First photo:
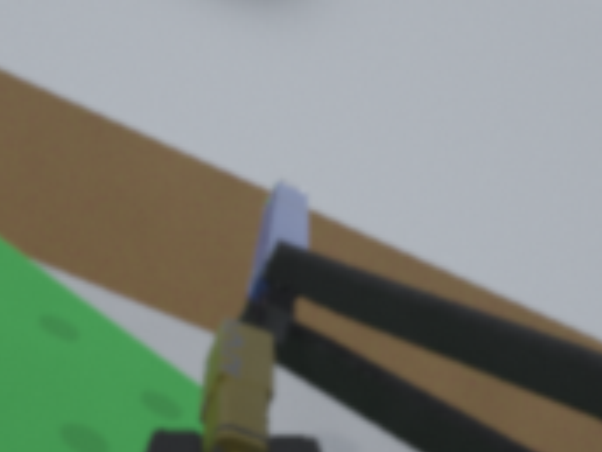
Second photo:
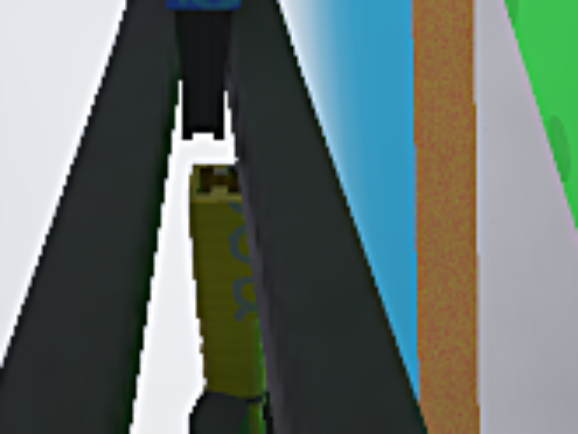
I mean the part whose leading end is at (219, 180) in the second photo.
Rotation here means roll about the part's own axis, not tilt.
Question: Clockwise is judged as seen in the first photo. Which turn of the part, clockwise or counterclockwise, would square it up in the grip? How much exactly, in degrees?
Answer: 19 degrees counterclockwise
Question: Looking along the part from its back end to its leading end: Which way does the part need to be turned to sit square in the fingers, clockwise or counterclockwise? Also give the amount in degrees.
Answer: 19 degrees counterclockwise
